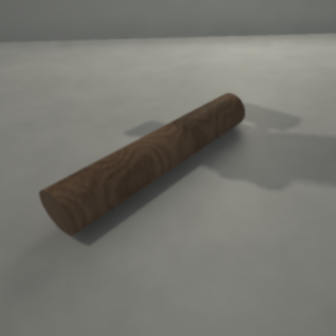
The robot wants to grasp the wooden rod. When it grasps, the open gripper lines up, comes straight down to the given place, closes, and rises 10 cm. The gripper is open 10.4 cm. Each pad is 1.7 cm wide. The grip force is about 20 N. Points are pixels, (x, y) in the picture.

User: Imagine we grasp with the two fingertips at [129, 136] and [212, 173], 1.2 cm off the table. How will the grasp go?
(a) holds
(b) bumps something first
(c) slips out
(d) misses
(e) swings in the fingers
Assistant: a
